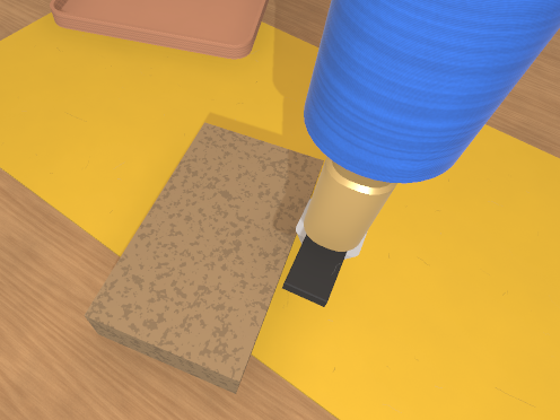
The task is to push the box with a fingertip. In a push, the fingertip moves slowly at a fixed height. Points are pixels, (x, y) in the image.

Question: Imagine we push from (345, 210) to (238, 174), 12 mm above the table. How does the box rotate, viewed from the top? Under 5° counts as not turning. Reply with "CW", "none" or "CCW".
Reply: CCW

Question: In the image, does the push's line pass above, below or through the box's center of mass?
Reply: Above it

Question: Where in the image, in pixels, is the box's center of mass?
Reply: (218, 241)
